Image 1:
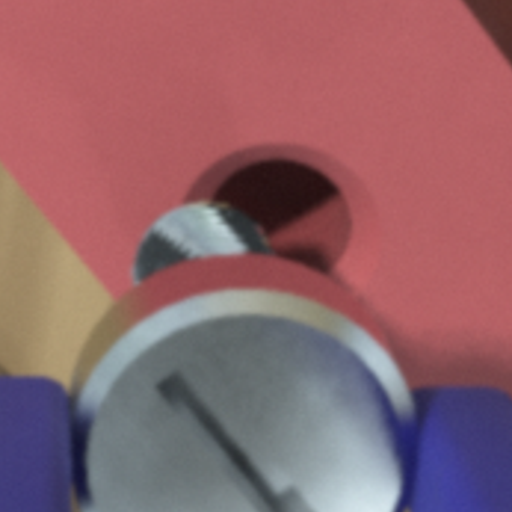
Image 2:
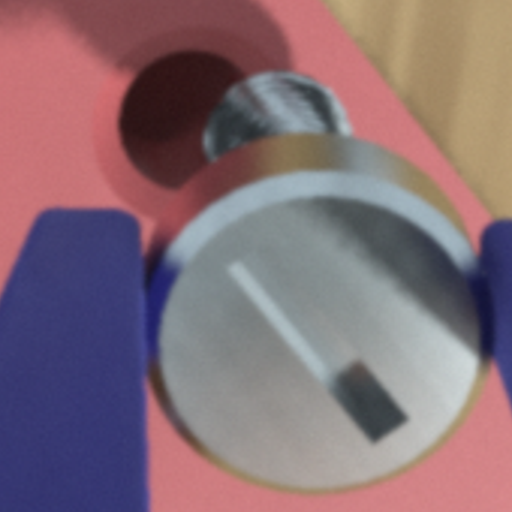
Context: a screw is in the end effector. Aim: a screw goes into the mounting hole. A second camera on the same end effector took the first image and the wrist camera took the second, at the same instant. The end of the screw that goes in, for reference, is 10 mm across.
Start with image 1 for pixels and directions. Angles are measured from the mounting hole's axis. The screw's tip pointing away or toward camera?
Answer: away
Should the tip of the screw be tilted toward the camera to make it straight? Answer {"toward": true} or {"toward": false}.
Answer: {"toward": true}
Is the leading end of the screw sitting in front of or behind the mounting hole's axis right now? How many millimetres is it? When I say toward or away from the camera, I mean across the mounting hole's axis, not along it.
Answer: 0.3 mm behind
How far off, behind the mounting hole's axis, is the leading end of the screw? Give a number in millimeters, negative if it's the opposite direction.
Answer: 0.3
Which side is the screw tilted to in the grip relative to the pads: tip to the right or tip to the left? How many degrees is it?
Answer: 0.0°
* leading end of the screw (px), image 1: [203, 268]
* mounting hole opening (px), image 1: [278, 237]
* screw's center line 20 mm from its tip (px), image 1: [227, 379]
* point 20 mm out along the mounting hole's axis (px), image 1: [276, 375]
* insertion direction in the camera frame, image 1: [0.13, -0.38, 0.92]
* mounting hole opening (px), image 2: [194, 128]
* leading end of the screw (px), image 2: [277, 138]
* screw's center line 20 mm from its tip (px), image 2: [301, 256]
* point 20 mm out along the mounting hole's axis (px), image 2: [239, 204]
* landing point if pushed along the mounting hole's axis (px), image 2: [265, 122]
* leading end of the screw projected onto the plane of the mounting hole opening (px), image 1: [206, 238]
